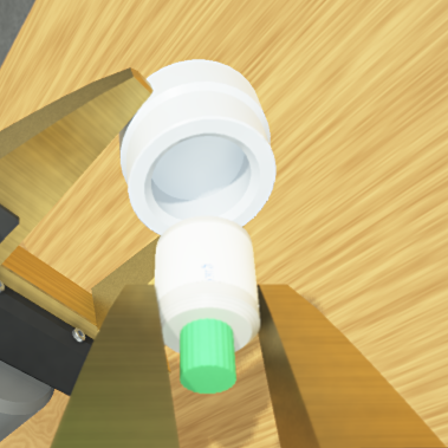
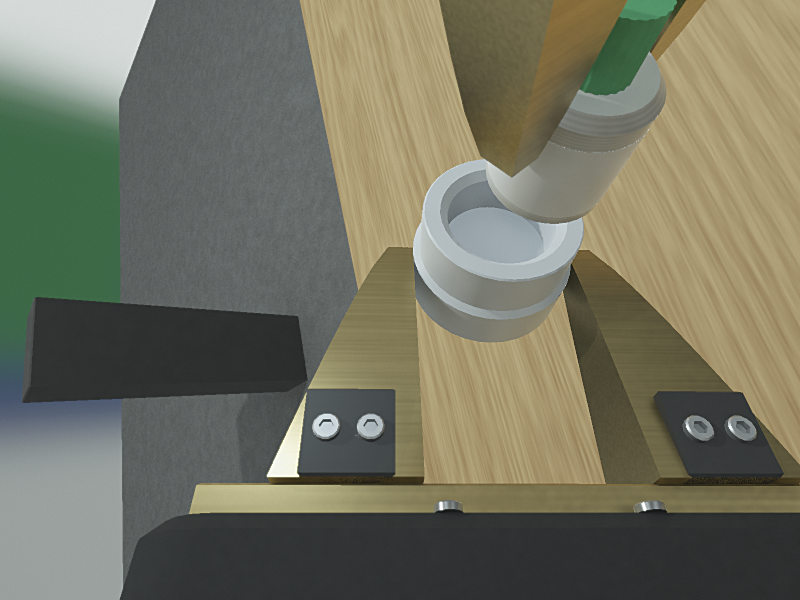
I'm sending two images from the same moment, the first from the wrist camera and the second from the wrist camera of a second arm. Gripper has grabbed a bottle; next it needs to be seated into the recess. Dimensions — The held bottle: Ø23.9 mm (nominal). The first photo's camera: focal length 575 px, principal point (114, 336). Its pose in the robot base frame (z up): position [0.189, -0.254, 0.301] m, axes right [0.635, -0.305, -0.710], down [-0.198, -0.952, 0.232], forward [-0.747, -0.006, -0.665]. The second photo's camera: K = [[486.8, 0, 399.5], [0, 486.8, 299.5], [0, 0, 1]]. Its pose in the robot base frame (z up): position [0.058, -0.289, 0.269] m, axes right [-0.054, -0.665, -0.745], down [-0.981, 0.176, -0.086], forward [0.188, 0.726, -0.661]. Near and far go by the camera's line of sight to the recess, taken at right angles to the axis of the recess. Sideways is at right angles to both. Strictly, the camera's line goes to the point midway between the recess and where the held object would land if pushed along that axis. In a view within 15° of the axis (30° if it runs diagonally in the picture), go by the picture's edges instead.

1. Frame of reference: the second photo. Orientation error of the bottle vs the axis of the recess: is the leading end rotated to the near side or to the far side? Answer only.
Far side

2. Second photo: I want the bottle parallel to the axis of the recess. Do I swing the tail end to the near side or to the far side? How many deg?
7° to the far side
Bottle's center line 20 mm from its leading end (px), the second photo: (577, 104)
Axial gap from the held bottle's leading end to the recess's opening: 16 mm
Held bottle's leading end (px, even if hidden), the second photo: (541, 179)
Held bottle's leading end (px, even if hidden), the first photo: (203, 245)
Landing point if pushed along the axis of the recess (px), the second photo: (522, 231)
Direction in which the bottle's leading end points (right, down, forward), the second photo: [-0.03, 0.41, 0.91]
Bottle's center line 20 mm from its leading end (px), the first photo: (205, 307)
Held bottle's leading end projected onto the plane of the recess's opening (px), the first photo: (195, 205)

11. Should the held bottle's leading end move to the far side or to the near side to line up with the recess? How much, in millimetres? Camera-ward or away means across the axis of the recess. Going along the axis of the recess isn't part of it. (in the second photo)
3 mm to the far side

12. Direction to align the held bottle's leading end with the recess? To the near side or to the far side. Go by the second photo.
Far side
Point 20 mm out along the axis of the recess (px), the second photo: (524, 147)
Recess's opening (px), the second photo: (503, 213)

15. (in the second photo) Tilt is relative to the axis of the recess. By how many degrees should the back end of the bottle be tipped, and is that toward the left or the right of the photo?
3°, toward the left.
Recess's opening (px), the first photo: (201, 185)

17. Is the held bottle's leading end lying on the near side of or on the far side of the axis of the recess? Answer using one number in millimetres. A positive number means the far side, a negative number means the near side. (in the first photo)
6
